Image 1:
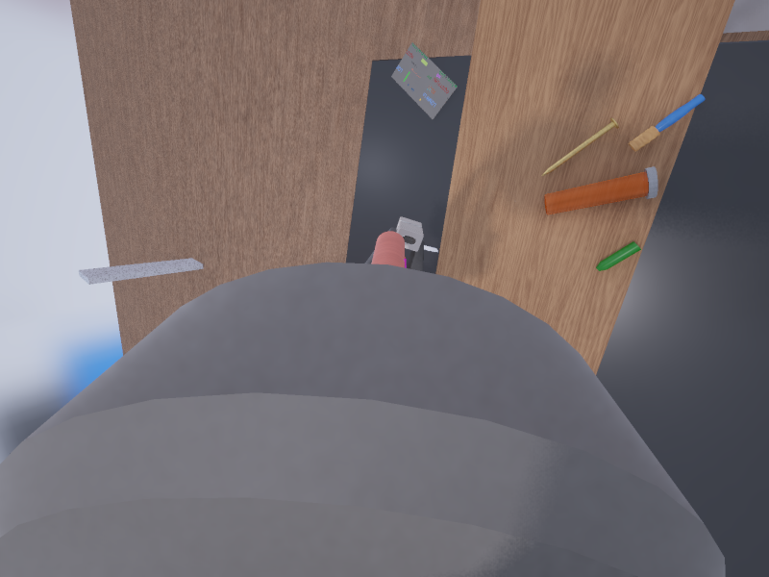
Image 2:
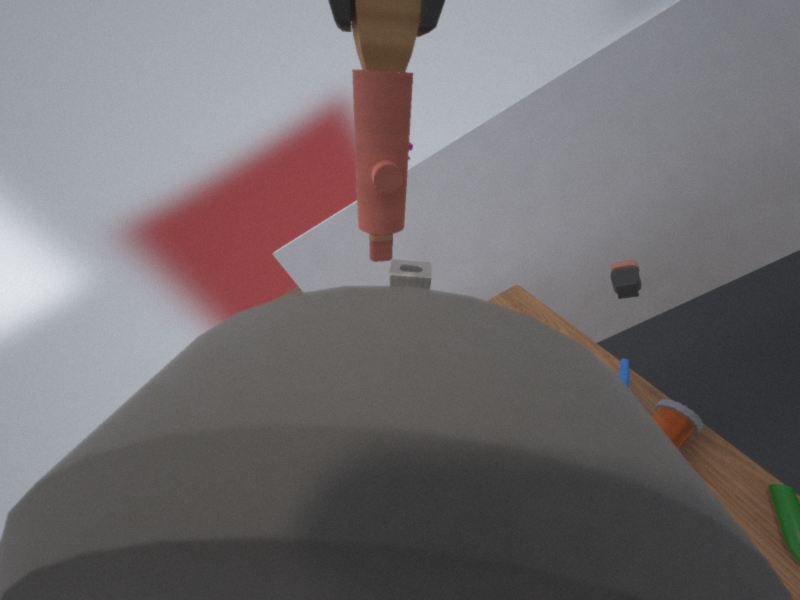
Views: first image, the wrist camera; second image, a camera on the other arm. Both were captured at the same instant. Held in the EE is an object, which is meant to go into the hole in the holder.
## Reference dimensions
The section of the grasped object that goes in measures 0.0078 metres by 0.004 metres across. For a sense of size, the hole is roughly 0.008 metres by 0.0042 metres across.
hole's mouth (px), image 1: [408, 240]
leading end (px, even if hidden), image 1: [391, 235]
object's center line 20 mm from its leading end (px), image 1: [389, 249]
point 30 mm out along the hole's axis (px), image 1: [409, 263]
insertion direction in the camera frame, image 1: [0.06, -0.51, 0.86]
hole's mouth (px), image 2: [410, 268]
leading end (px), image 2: [380, 258]
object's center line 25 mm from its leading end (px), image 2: [381, 183]
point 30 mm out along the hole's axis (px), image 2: [418, 177]
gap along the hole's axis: 2.5 mm
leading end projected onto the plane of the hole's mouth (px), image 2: [380, 265]
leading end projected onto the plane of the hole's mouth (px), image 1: [391, 233]
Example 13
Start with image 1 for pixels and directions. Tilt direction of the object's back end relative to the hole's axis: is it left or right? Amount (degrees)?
0°
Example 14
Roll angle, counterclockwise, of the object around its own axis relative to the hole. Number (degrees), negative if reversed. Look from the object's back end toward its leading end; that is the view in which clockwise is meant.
16
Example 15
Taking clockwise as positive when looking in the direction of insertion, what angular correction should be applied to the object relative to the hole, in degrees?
16°
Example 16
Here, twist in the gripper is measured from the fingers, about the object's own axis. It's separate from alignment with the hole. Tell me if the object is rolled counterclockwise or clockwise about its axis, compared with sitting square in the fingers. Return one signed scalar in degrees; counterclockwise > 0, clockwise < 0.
5
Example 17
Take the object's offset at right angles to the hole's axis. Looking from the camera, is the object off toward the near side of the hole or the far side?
Near side
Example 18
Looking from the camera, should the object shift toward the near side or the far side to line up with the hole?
Far side
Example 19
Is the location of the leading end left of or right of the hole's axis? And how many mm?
9.8 mm left
